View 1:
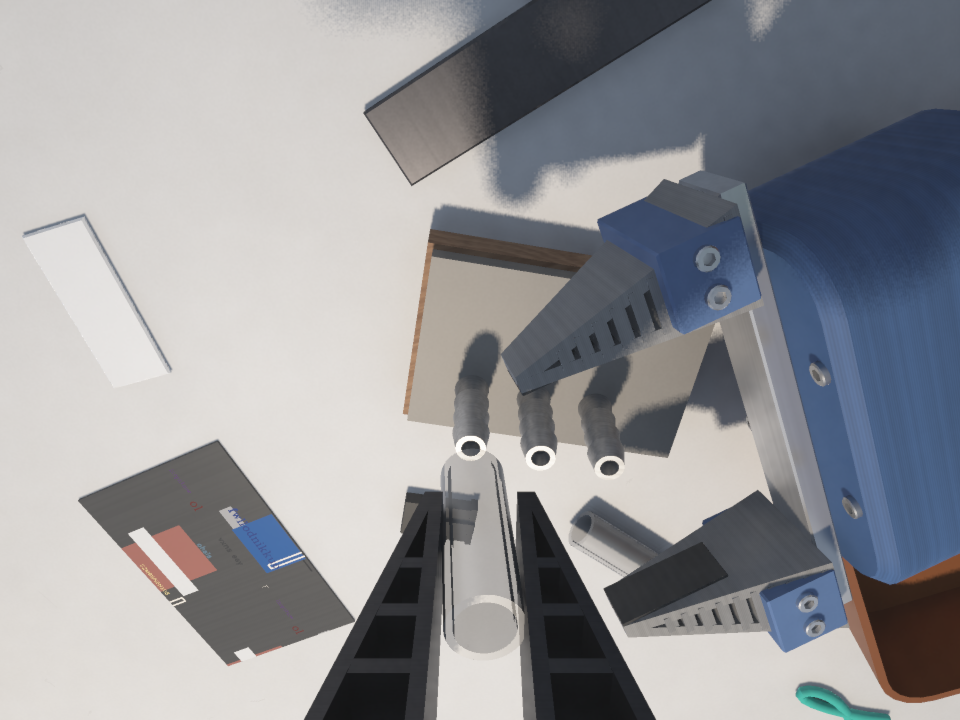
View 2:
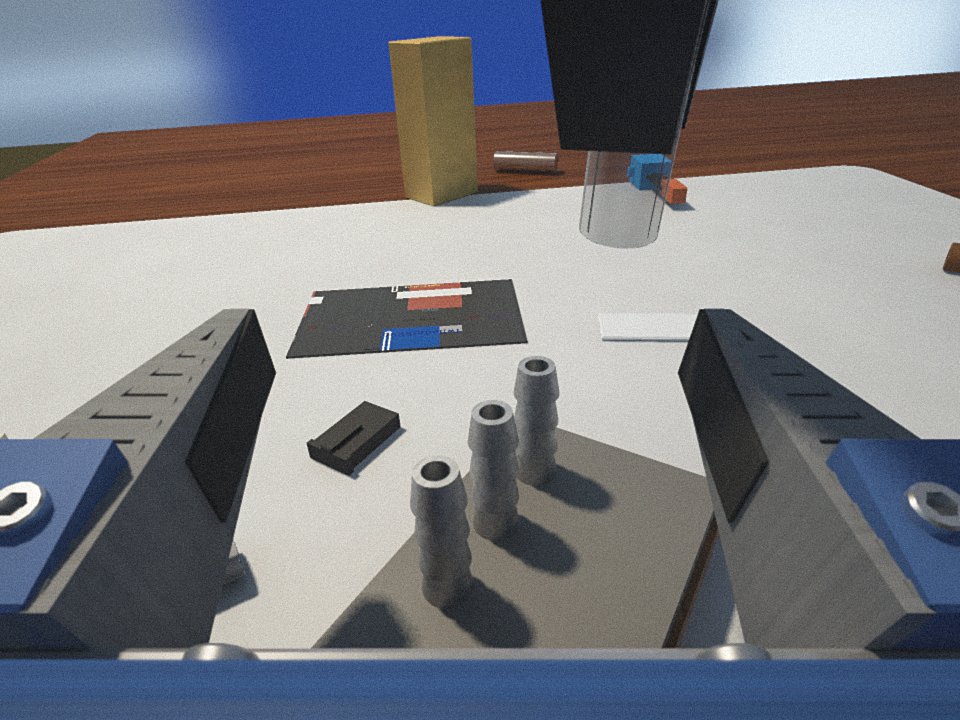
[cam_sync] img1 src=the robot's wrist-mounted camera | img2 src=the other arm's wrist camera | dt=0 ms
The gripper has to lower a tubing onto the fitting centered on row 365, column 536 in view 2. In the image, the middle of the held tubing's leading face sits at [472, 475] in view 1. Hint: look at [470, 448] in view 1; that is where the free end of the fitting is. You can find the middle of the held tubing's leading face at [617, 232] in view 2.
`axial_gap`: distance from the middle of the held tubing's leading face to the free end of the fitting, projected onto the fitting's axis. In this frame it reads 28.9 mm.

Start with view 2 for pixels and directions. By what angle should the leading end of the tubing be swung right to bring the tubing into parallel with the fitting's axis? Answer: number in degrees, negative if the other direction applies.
4
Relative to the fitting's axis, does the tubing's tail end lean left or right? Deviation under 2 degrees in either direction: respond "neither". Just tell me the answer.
Right
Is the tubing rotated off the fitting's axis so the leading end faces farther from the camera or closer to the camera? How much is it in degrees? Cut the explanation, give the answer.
Farther, 4 degrees
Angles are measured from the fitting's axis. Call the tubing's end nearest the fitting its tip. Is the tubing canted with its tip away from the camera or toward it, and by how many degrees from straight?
Tip away from the camera, 4°
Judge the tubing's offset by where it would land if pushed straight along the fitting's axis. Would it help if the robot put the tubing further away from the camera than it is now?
Yes
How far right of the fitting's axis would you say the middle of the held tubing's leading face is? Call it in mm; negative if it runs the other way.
13.1
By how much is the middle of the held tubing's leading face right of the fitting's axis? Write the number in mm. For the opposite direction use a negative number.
13.1
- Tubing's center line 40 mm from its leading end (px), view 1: [484, 614]
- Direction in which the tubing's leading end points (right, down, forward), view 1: [-0.06, -0.40, 0.92]
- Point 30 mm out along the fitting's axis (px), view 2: [538, 217]
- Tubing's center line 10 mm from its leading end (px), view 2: [628, 171]
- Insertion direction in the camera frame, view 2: [0.04, 0.85, 0.53]
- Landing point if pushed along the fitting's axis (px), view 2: [604, 379]
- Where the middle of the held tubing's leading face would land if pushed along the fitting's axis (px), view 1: [473, 400]
